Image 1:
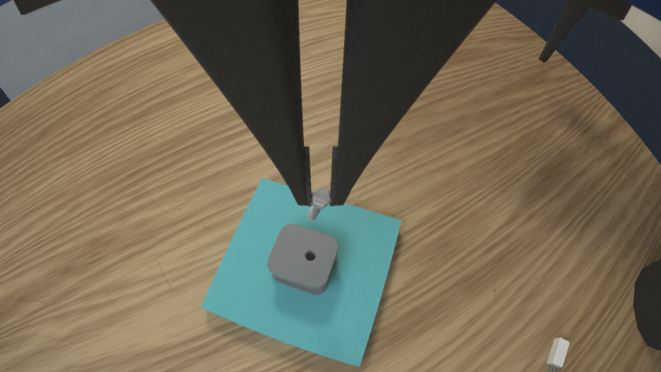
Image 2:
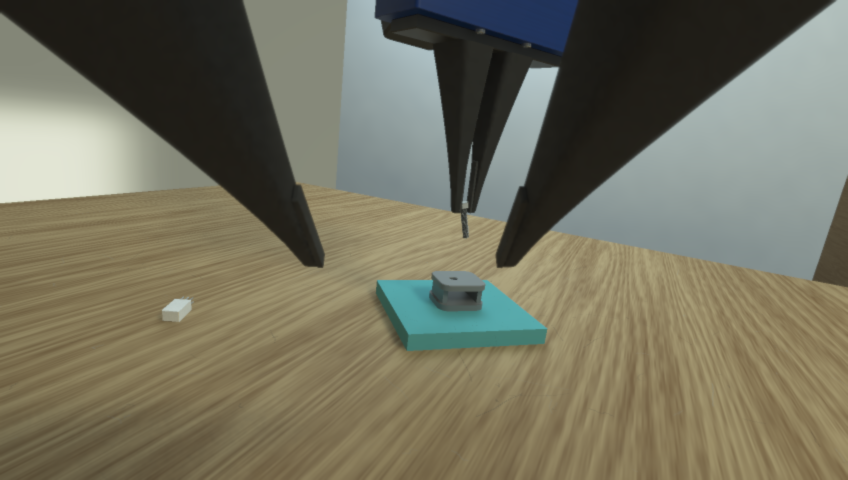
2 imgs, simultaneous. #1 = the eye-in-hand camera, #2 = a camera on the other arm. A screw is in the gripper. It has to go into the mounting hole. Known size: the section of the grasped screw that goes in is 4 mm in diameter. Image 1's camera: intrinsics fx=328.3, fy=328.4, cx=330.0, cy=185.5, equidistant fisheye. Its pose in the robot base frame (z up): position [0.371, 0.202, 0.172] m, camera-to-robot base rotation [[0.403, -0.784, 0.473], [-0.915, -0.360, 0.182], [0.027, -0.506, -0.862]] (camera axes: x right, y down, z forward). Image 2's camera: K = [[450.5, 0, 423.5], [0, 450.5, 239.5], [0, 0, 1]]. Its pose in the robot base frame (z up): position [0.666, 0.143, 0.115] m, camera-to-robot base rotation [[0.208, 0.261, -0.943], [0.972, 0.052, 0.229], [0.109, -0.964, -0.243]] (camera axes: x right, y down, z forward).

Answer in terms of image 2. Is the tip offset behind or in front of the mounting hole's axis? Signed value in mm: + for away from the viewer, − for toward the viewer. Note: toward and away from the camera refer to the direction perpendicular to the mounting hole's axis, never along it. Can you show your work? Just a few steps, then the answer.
Image 2: tip at (465, 237), mounting hole at (453, 278)
Image 1: tip at (311, 216), mounting hole at (310, 255)
Let g be the gap along the axis, d the offset away from image 2's camera, and s the offset to the right in image 2
s ≈ 4.1 mm
In image 2 it looks 24.8 mm out along the axis: 0.95 g + 0.32 d = 24.8
In image 1 it looks 1.7 mm across the axis (right is positive): -0.75 d - 0.66 s = 1.7
Solving: g = 28.1 mm, d = -5.9 mm
Final answer: -5.9

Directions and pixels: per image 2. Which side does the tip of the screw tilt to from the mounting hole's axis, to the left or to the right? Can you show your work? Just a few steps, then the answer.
Tip at (465, 237)
20 mm back along its center line: (462, 204)
If it were straight, that would be at (470, 204)
The difference has a component of 7.5 px to the left
At about 1.73 px/mm, that's 7.5 / 1.73 = 4.3 mm
Its top leans asin(4.3 / 20) = 12° that way, so its tip points to the right
Final answer: Right
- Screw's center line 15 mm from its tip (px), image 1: (318, 203)
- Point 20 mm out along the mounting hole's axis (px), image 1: (309, 240)
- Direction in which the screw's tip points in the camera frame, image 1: [-0.22, 0.39, 0.89]
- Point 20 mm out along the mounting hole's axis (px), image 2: (457, 247)
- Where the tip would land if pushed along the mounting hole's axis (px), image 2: (459, 282)
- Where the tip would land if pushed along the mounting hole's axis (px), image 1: (313, 241)
